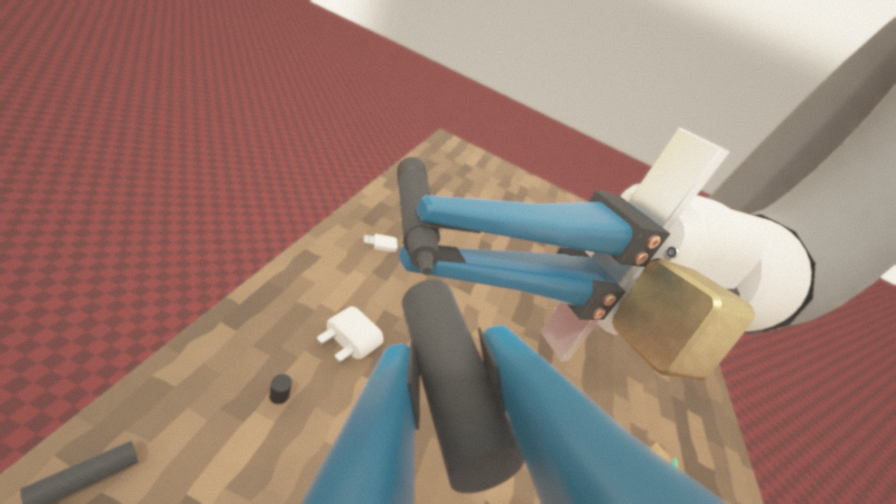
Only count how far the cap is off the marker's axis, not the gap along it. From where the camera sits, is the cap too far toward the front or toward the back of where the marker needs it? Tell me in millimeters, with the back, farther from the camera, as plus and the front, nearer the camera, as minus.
-1 mm
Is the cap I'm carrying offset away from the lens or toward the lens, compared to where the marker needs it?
It's offset toward the lens.
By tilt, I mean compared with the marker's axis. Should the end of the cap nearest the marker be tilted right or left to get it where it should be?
right
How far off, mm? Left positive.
1 mm
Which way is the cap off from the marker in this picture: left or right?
left
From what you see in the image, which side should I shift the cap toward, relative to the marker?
The right
